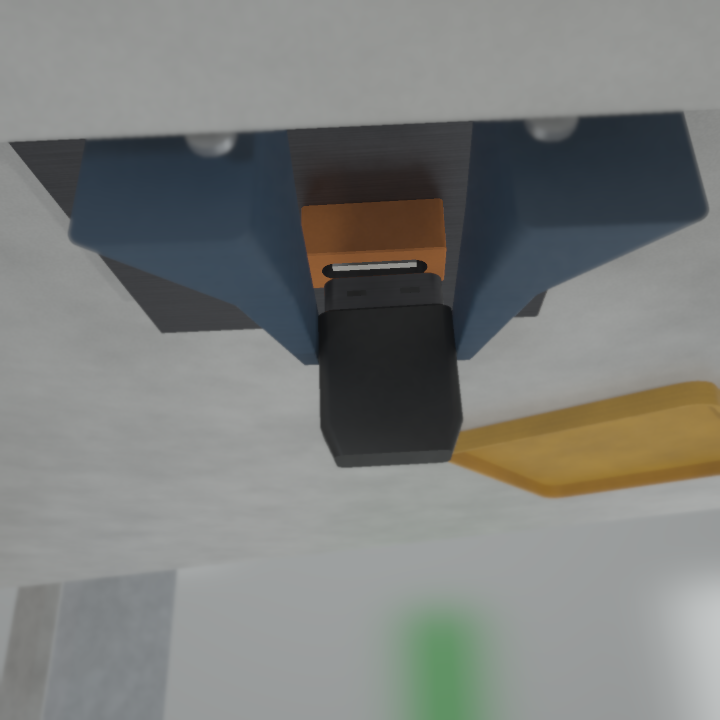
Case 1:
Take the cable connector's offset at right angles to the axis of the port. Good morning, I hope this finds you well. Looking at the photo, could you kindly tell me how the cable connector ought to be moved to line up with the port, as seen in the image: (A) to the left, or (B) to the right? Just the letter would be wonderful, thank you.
A

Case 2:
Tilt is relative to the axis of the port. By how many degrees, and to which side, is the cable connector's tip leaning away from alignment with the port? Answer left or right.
2 degrees, left

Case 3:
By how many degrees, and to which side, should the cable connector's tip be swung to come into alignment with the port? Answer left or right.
2 degrees, right

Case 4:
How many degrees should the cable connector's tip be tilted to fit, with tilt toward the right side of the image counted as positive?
2°

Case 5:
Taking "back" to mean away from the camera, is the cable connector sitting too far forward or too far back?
too far forward

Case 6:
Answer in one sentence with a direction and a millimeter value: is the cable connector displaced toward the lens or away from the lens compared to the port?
It is displaced 13.4 mm toward the lens.
